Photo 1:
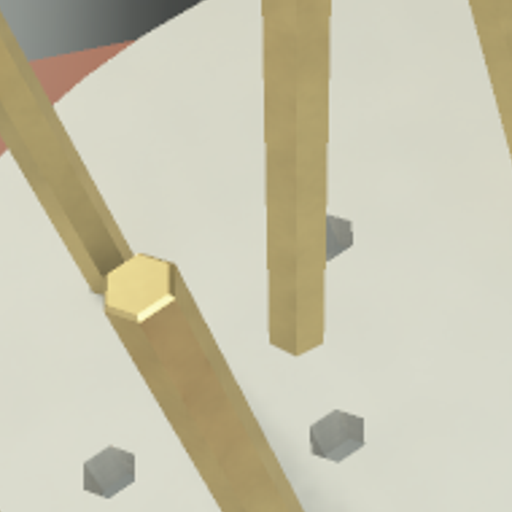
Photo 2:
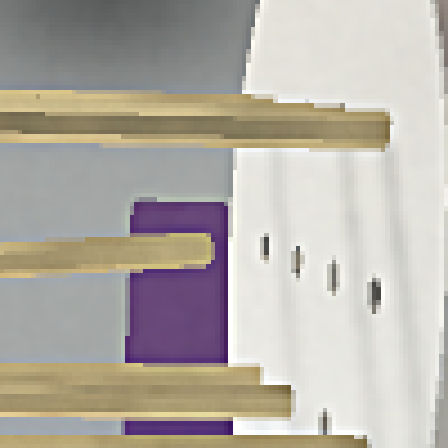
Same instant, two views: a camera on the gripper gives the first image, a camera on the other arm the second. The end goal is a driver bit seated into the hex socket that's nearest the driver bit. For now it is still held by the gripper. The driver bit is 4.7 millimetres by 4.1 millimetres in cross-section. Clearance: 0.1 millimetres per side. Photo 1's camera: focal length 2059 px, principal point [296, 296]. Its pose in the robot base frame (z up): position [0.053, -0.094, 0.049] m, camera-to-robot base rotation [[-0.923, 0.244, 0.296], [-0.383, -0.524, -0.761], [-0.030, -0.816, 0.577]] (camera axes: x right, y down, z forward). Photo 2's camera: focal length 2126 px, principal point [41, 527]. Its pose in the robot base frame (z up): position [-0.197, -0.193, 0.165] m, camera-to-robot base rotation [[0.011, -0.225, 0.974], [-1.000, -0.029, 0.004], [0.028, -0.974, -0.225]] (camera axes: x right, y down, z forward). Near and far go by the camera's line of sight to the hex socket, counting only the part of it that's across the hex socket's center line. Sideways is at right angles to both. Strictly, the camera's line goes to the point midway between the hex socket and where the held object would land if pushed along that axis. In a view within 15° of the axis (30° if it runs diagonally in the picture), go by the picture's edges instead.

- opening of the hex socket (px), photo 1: [337, 435]
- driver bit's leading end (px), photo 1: [296, 332]
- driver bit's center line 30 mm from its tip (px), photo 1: [296, 81]
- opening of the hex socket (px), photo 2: [297, 262]
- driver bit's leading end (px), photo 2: [207, 249]
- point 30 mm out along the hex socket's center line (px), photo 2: [85, 258]
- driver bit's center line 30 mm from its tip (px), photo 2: [5, 260]
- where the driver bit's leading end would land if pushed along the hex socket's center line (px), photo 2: [298, 250]
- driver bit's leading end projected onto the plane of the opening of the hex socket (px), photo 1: [336, 418]

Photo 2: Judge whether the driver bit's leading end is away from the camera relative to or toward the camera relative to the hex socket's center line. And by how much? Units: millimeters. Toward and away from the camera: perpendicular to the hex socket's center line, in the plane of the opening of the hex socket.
toward, 0.2 mm

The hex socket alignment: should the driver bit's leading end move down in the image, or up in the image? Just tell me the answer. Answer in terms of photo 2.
down

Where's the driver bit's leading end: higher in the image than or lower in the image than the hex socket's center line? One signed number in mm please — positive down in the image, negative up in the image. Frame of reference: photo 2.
-1.6

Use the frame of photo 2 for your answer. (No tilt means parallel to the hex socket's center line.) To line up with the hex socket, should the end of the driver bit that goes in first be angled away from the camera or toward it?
toward

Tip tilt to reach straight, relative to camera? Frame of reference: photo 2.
14° toward the camera.

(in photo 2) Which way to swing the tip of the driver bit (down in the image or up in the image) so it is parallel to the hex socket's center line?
down

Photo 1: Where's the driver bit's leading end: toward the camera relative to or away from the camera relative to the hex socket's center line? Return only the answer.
away

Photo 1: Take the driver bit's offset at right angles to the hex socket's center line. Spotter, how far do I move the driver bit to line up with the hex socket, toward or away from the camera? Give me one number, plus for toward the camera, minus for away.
+1.5 mm
